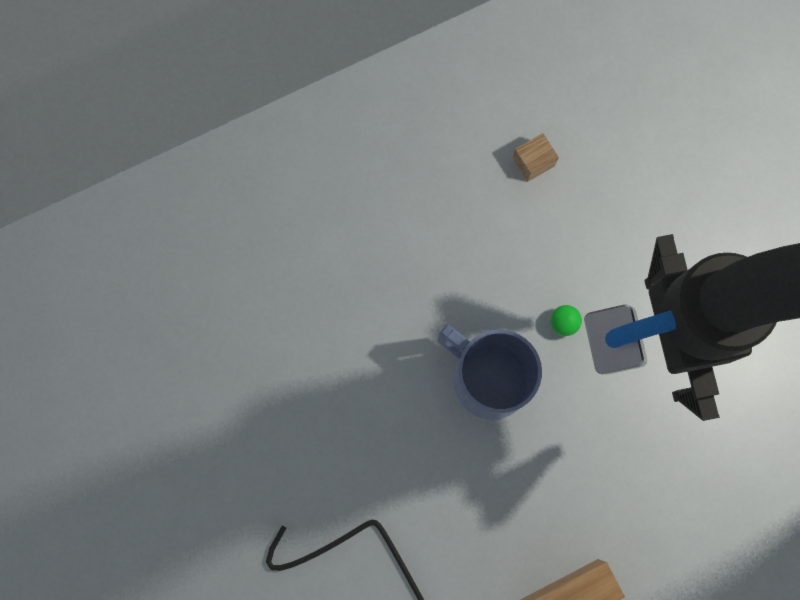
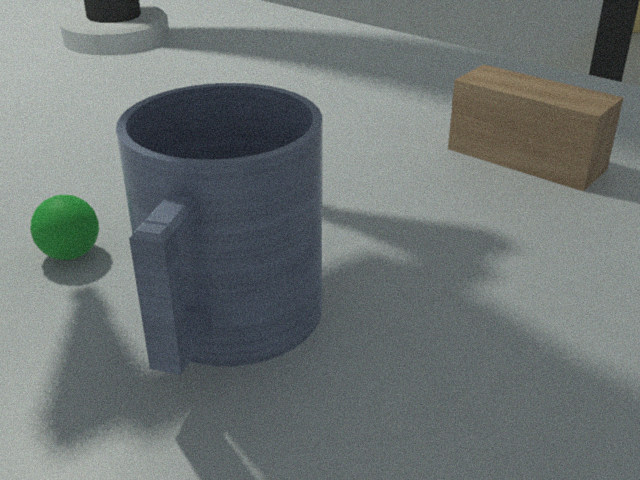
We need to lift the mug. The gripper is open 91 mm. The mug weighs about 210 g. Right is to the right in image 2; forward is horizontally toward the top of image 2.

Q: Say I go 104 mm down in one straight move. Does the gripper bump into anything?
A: No
